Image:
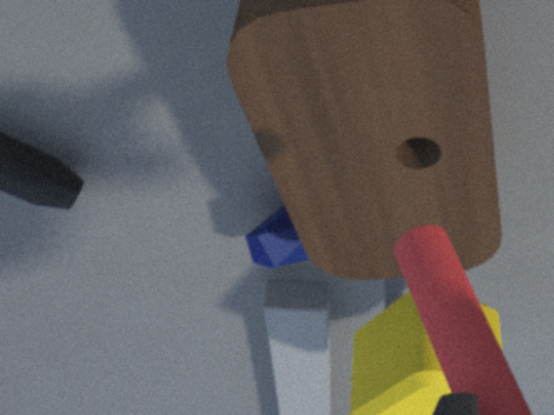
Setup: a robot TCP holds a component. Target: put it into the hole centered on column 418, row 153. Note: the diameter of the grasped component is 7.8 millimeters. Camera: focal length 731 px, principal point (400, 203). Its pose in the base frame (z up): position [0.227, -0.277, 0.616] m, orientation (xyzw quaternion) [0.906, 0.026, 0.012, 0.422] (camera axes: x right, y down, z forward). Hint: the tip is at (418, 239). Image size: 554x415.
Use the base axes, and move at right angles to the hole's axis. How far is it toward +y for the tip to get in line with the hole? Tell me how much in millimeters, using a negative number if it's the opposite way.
-12

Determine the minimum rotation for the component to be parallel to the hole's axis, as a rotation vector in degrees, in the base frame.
[1, -19, 0]

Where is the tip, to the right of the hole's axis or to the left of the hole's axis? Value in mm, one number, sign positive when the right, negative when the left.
0

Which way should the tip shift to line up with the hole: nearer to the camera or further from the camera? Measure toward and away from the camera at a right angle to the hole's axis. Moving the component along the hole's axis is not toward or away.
Further

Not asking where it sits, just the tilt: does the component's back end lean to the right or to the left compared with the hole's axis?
Right

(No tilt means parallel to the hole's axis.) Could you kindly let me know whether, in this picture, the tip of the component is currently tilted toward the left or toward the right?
The tip is tilted toward the left.
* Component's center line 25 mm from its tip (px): (488, 398)
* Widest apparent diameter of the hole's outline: 46 px
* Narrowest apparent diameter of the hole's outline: 32 px
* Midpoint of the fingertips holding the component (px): (527, 412)
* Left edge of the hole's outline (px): (395, 154)
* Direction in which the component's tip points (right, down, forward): [-0.32, -0.73, 0.61]
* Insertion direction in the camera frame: [0.00, -0.77, 0.64]
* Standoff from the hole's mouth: 28 mm
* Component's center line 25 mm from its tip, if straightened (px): (422, 408)
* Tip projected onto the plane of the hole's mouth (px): (416, 104)
